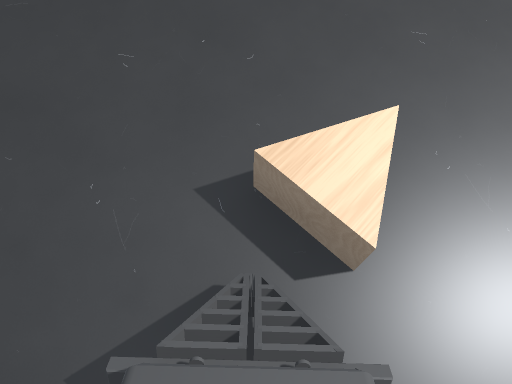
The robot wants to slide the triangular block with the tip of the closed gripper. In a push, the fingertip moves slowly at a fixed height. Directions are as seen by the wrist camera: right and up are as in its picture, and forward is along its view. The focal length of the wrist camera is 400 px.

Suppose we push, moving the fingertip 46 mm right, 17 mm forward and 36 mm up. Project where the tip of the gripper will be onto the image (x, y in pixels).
(344, 204)

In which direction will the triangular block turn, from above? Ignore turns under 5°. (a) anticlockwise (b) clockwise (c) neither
a
